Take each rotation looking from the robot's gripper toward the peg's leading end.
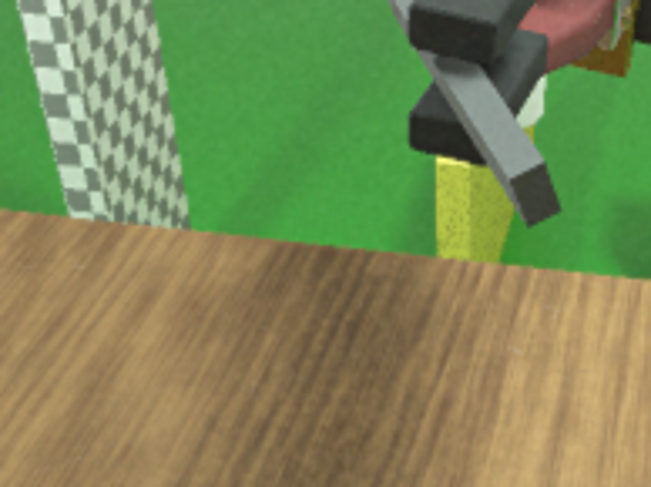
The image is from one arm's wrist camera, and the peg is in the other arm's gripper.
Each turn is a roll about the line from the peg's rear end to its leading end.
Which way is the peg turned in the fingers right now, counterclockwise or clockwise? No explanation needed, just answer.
Clockwise
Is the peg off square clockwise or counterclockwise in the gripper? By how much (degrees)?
21° clockwise
